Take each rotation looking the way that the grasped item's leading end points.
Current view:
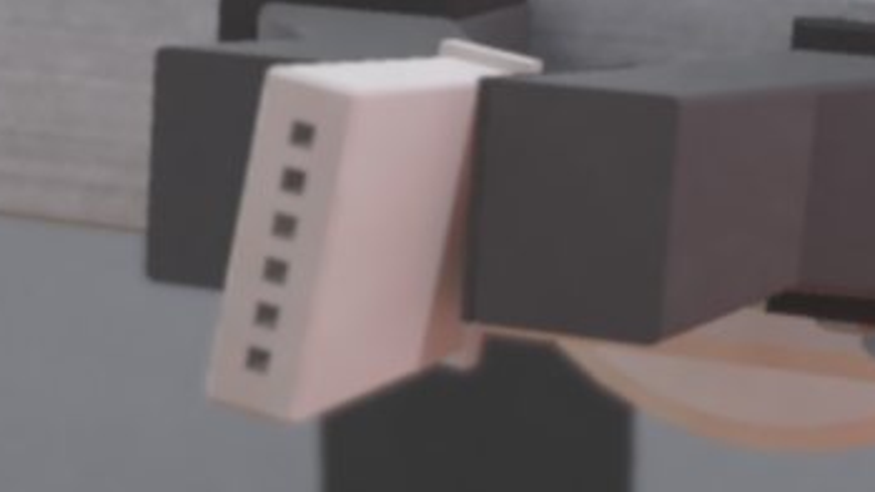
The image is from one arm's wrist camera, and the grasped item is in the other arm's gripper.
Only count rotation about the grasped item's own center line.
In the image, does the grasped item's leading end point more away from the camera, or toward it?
Toward

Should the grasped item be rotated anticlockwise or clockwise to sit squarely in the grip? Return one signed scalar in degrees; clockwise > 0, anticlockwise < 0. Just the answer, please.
8
